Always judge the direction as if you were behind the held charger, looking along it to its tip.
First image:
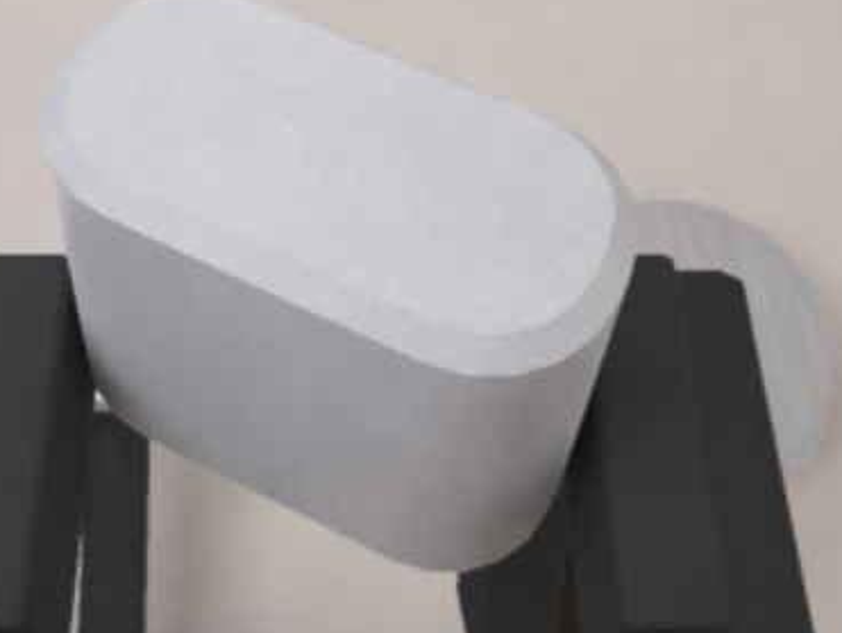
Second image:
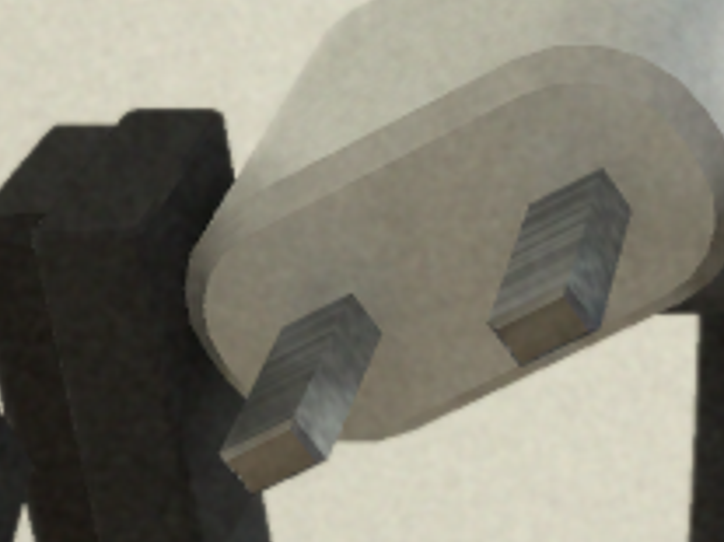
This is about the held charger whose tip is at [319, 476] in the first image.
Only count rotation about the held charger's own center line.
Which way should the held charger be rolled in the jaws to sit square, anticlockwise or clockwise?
anticlockwise
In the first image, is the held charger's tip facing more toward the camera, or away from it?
away
